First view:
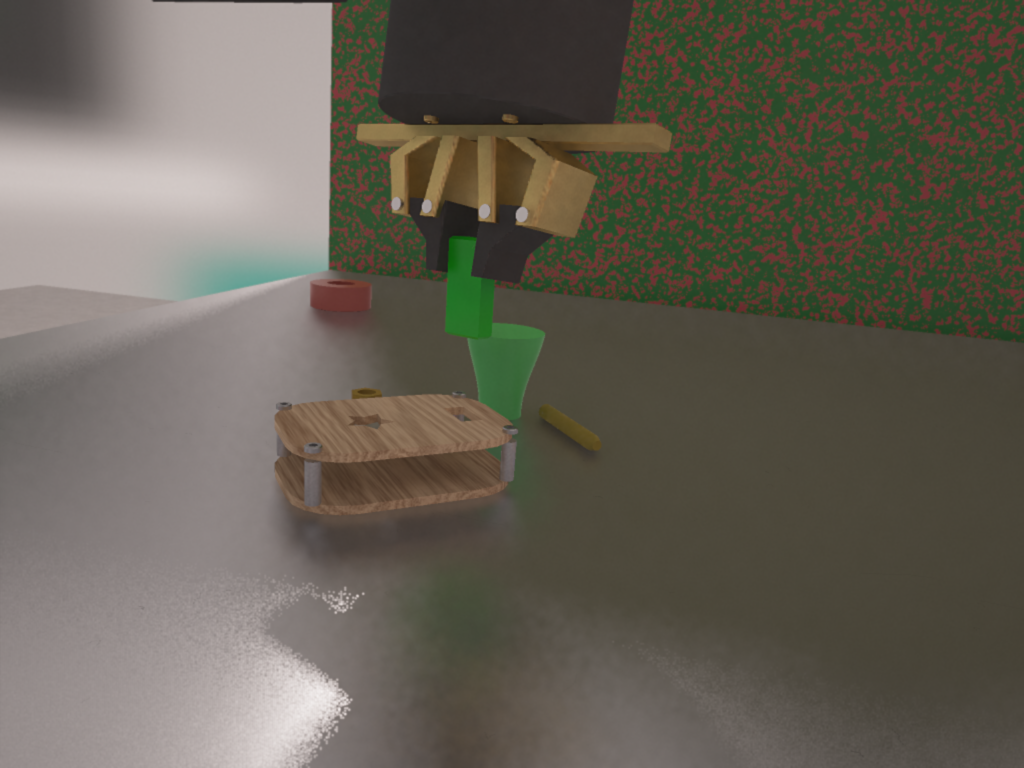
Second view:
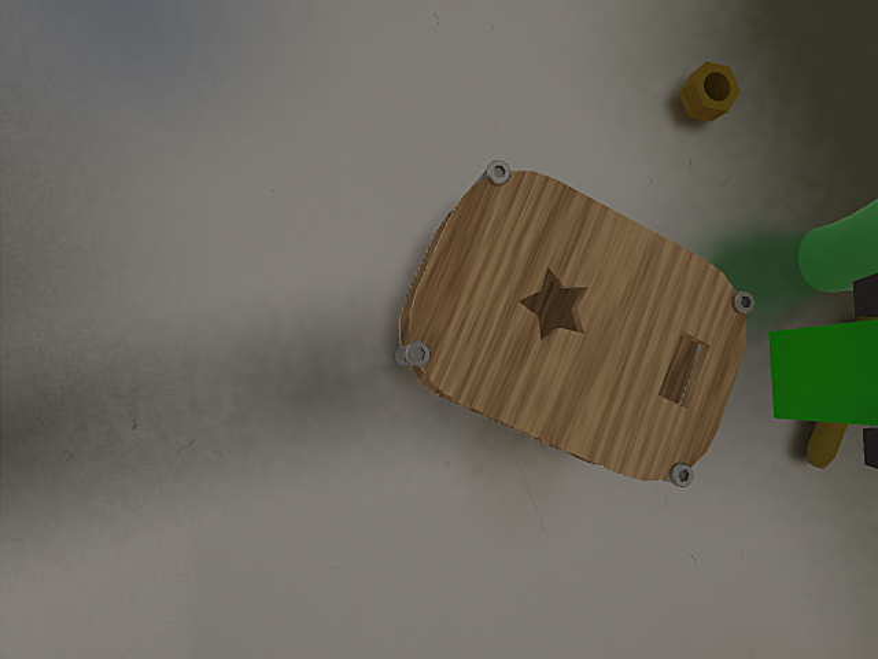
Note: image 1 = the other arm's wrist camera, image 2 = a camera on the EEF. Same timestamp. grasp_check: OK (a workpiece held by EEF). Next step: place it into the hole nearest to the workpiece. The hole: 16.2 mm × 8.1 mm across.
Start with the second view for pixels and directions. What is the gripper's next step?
Turn the workpiece 24° clockwise, as seen from its back end. Shift the workpiece 0.7 mm up in the image. Then slide it straight in.
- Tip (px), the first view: (468, 336)
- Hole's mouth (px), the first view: (462, 413)
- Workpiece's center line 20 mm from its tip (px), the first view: (471, 278)
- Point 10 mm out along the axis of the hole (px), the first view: (464, 387)
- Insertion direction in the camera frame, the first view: [-0.08, 0.96, 0.26]
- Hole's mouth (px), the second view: (684, 369)
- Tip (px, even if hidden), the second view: (783, 374)
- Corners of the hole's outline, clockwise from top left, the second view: (682, 330), (710, 345), (687, 409), (658, 395)
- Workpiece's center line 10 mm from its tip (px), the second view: (834, 373)
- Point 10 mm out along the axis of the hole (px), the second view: (714, 370)
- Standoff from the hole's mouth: 28.8 mm
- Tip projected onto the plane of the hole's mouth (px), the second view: (683, 372)
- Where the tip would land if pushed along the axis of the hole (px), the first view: (463, 414)
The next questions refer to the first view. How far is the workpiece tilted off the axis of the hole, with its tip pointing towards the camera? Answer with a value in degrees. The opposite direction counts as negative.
2
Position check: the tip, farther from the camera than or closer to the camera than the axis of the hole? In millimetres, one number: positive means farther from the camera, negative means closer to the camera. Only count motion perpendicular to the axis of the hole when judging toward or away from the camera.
-0.7
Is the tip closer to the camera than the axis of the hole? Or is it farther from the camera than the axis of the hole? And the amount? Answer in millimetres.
0.7 mm closer
